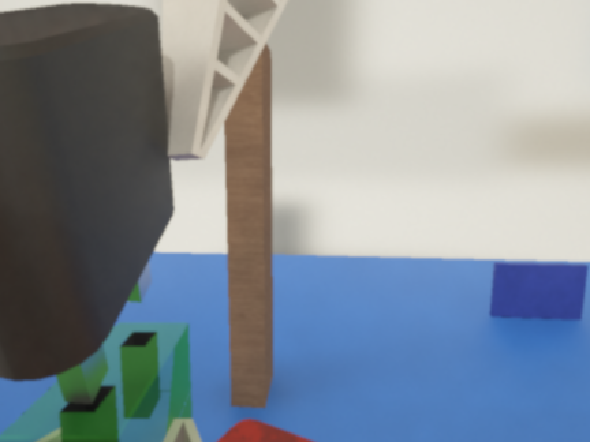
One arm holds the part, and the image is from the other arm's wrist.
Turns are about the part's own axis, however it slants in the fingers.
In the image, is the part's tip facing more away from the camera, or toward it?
away
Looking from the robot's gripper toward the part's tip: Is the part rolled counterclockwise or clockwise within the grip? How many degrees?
counterclockwise, 33.0°
